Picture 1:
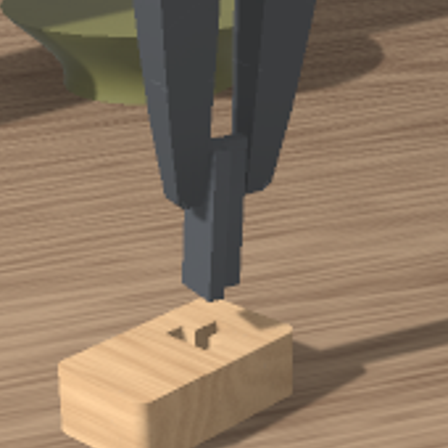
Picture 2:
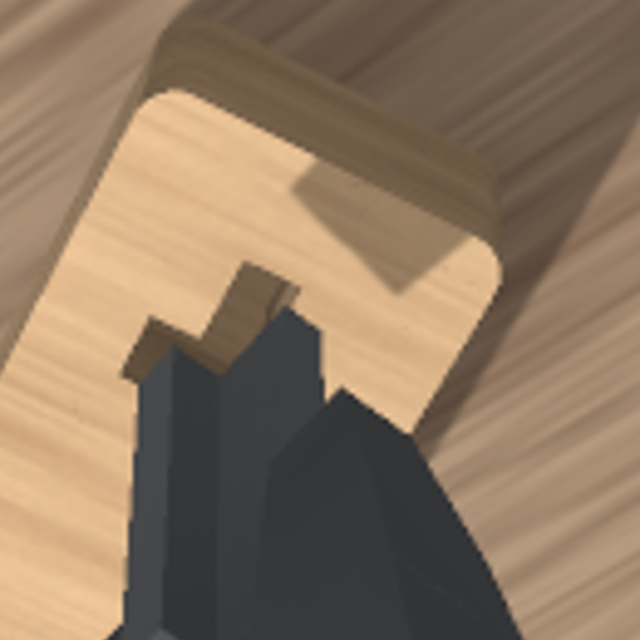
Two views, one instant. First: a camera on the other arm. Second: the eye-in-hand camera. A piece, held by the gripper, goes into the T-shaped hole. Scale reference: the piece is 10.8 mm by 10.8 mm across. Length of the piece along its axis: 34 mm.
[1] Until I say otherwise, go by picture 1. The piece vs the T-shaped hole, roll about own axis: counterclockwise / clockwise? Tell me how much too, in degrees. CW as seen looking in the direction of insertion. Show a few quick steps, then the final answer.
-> Across its leading end, its midline runs from (195,292) to (235,281)
Matched to the T-shaped hole, that would run from (198,294) to (232,279)
So it's rolled about 12° clockwise
So: 12 deg clockwise
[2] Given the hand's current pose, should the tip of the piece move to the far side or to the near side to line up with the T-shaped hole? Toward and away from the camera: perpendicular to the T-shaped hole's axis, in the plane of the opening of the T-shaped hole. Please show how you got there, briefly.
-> Picture 1: leading end at (215,287), T-shaped hole at (204,332)
Picture 2: leading end at (252,373), T-shaped hole at (233,344)
Let g be the gap along the axis, d the offset away from picture 1's camera, and s the offset to the right in picture 1
s ≈ 2.7 mm
In picture 1 it looks 9.8 mm out along the axis: 0.9 g + 0.43 d = 9.8
In picture 2 it looks 1.7 mm out along the axis: 0.43 g - 0.81 d - 0.4 s = 1.7
Solving: g = 10.0 mm, d = 1.9 mm
So: near side
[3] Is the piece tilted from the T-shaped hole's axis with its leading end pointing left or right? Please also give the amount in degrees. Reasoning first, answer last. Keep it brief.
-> Leading end at (215,287)
30 mm back along its center line: (221,159)
If it were straight, that would be at (213,156)
The difference has a component of 8.3 px right
At about 4.75 px/mm, that's 8.3 / 4.75 = 1.7 mm
Its tail end leans asin(1.7 / 30) = 3° that way, so its leading end points left
So: 3 deg left
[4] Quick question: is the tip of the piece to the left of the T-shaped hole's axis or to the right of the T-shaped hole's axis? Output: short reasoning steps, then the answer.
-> Leading end at (215,287), T-shaped hole at (204,332)
Gap along the axis ≈ 10.0 mm
Pushed straight in, it lands at (216,328)
Its miss has a component of 12.1 px right
Scale that way ≈ 4.51 px/mm
Offset = 12.1 / 4.51 = 2.7 mm
So: right
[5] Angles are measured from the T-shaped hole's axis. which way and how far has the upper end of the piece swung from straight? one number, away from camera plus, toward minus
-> -3°
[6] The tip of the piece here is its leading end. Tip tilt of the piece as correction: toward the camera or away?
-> As correction, the tip should be tilted 3° toward the camera.
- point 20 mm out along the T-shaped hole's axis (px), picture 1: (202,248)
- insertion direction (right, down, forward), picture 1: [0.04, 0.90, 0.43]
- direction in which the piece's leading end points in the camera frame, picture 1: [-0.02, 0.88, 0.47]
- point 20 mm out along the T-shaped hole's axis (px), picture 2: (210,478)
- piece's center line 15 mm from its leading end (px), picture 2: (252,486)
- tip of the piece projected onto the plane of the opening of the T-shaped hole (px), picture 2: (262,311)
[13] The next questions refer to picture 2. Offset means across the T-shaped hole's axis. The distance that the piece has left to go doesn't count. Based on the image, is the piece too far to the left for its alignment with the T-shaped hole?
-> No
